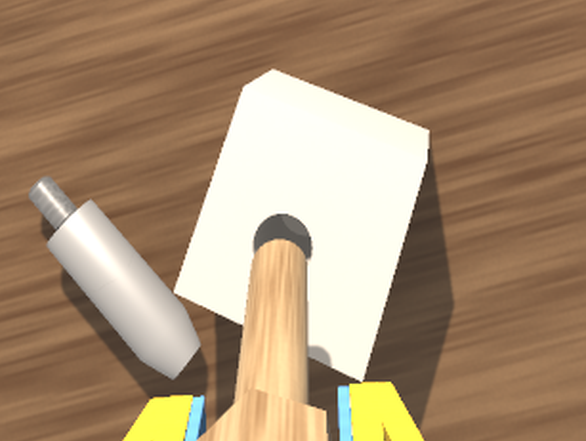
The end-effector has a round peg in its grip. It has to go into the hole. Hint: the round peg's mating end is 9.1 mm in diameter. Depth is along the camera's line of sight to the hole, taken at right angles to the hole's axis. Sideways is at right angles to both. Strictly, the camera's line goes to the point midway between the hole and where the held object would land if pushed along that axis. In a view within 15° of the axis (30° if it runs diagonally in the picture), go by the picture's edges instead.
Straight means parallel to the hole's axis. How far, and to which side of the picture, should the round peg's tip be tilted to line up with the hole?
14° to the right
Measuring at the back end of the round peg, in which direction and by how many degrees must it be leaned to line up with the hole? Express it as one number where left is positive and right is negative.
+14°
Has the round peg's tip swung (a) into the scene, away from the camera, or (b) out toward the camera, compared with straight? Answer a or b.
b
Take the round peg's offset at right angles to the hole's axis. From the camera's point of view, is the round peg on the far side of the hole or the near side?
The near side
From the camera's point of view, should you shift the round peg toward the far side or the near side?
The far side
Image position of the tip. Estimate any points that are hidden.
(279, 268)
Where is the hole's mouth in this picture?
(282, 247)
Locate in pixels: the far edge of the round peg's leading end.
(264, 294)
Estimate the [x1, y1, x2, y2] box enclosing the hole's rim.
[252, 213, 312, 281]
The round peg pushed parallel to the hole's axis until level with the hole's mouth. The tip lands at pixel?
(297, 235)
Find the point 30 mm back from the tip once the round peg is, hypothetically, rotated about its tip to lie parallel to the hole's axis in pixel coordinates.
(227, 365)
